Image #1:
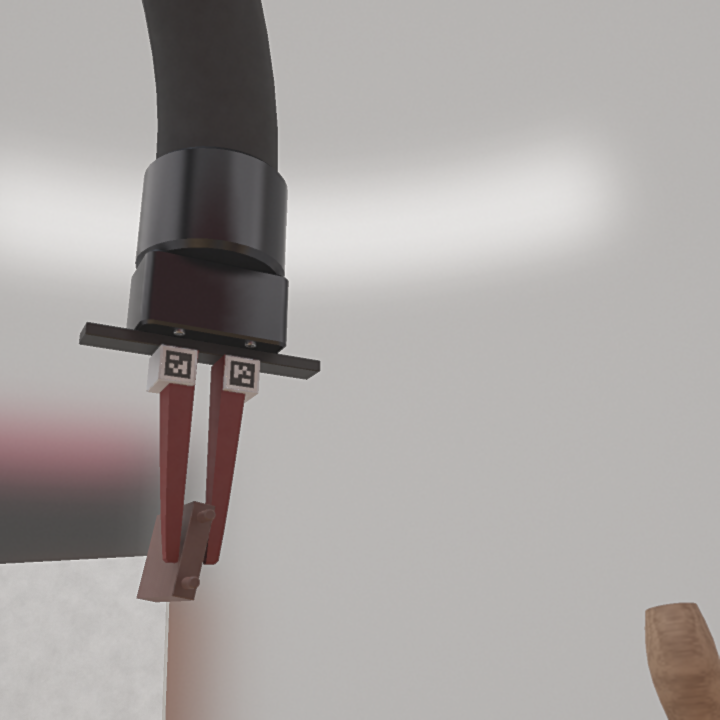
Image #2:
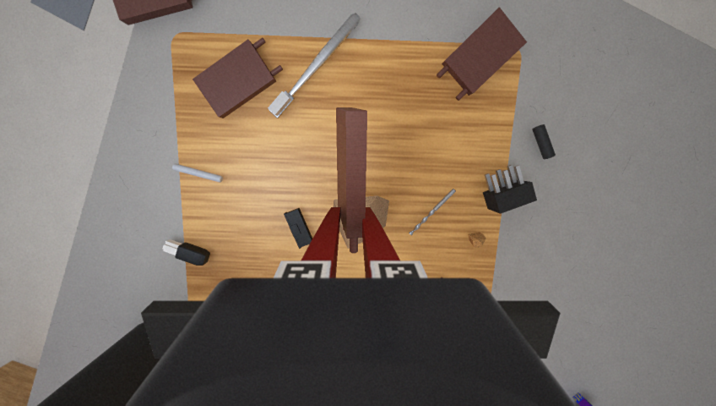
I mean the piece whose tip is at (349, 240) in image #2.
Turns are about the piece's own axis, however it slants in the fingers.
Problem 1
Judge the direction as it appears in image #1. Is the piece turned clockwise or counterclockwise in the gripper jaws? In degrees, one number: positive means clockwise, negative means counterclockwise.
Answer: 9.1
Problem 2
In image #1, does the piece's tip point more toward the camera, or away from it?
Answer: toward
